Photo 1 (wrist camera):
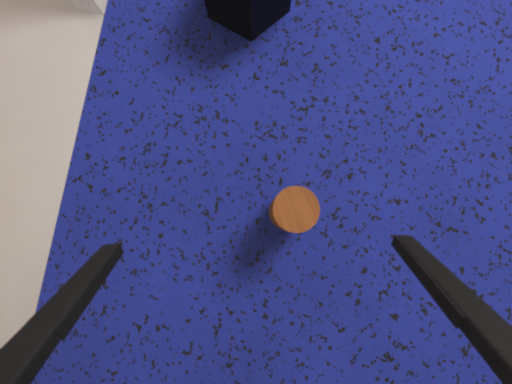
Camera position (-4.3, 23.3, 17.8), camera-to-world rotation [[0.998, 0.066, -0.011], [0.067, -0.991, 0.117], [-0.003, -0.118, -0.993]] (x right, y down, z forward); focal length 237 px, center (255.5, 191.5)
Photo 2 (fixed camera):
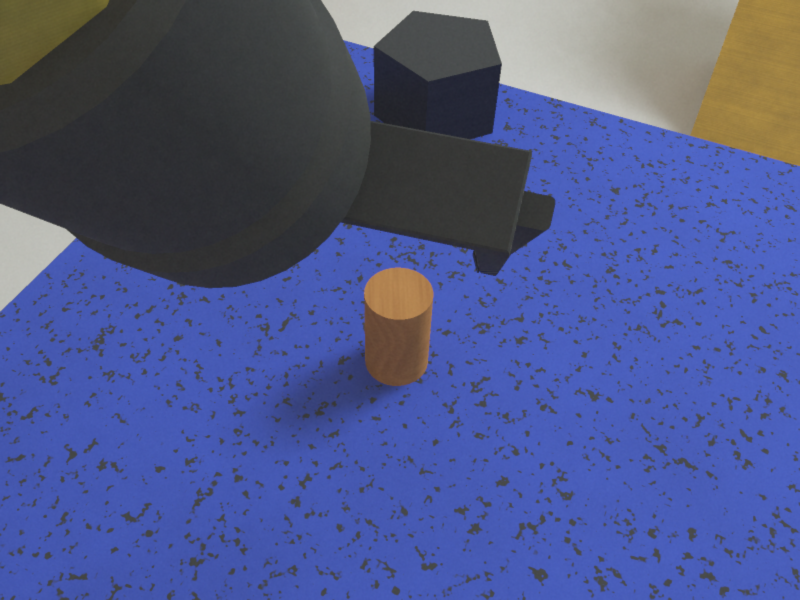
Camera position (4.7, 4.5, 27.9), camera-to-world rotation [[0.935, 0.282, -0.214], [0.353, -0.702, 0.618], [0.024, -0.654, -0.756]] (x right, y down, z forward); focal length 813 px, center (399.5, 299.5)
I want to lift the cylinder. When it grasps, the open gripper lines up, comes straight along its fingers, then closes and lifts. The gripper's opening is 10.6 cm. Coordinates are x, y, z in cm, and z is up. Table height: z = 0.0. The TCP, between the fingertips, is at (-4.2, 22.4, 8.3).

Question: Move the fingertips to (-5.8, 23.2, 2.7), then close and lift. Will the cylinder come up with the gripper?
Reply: No.

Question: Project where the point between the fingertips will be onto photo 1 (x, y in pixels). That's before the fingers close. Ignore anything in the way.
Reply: (232, 219)

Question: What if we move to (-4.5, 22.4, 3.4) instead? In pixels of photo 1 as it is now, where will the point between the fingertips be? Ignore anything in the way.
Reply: (252, 235)

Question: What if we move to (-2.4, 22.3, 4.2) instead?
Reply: (288, 239)

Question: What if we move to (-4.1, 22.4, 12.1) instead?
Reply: (264, 260)

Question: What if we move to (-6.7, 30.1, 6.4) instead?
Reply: (219, 83)

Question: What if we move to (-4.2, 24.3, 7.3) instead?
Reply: (260, 198)
